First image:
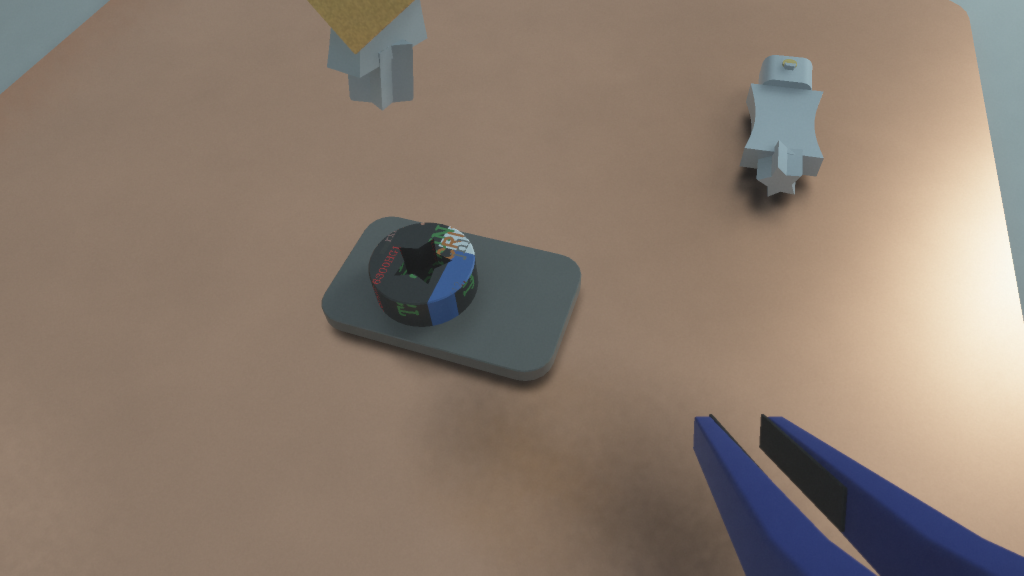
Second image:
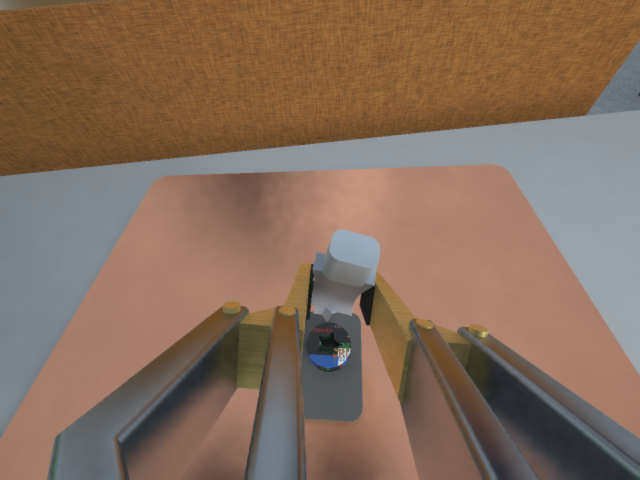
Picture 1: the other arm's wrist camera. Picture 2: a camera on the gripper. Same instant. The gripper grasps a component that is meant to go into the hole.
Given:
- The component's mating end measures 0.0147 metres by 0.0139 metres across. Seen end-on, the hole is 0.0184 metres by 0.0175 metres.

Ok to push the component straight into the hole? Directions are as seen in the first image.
No. Swing the component's top 10 deg to the left and 9 deg nearer to the camera, pivoting on its bottom. Roll it 8 deg anticlockwise, as seen from its top. Then guide it straight in.
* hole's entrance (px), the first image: [421, 260]
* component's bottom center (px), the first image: [381, 96]
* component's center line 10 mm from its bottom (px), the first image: [379, 55]
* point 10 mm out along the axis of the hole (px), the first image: [416, 239]
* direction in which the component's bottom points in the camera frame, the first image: [-0.08, 0.74, 0.66]
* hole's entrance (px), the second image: [328, 343]
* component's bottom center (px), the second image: [325, 308]
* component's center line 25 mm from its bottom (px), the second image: [334, 290]
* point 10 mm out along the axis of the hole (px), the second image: [328, 339]
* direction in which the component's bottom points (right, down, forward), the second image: [-0.16, 0.55, 0.82]
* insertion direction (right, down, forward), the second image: [0.06, 0.62, 0.78]
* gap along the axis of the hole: 61 mm
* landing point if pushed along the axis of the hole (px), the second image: [328, 344]
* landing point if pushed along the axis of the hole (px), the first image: [421, 260]
